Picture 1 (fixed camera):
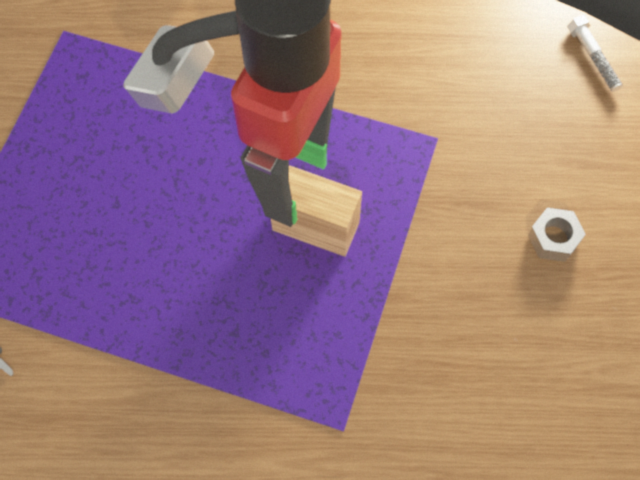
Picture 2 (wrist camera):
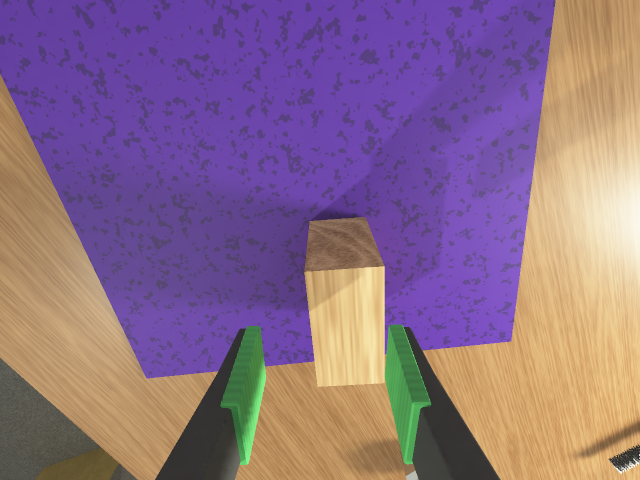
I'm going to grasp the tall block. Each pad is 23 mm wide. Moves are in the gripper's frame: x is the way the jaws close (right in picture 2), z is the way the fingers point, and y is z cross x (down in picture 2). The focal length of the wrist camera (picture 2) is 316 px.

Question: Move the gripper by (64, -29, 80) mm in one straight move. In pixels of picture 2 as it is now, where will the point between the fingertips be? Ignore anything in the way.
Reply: (434, 212)

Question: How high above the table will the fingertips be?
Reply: 9 mm

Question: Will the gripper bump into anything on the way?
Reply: Yes.
